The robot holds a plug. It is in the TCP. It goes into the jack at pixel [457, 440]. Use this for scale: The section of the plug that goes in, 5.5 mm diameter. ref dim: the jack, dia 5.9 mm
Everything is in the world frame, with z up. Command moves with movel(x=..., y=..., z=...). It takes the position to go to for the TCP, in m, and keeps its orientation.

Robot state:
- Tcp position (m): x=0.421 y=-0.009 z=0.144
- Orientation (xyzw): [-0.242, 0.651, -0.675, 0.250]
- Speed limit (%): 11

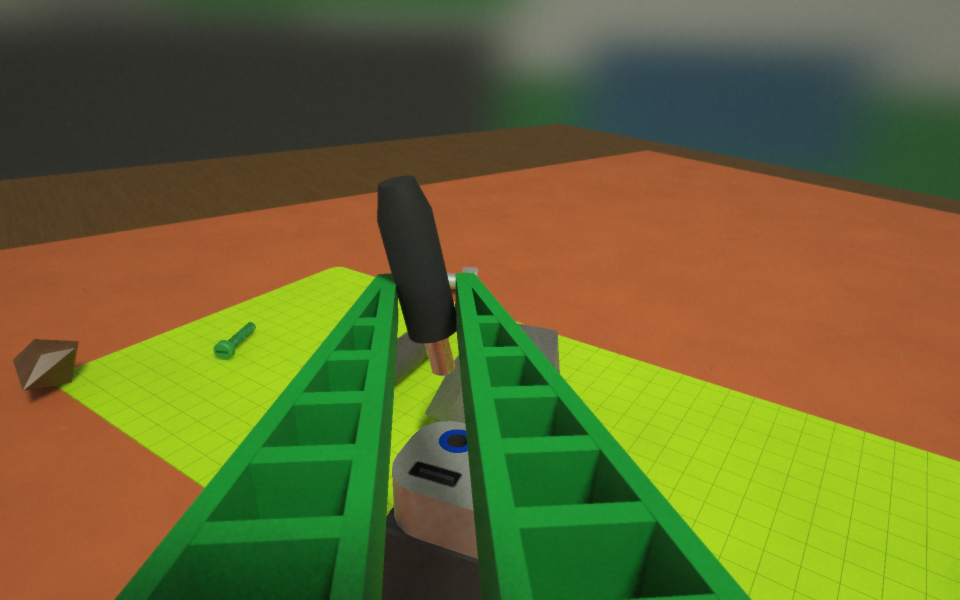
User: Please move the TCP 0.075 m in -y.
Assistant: movel(x=0.421, y=-0.084, z=0.144)
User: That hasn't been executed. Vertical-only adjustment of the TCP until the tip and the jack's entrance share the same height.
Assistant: movel(x=0.421, y=-0.009, z=0.113)
